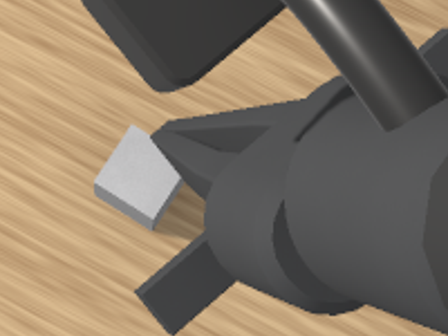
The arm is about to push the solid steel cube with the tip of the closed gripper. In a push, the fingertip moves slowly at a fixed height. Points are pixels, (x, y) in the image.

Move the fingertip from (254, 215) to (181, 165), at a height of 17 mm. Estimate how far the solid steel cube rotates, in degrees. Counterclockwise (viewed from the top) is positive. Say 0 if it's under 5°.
28
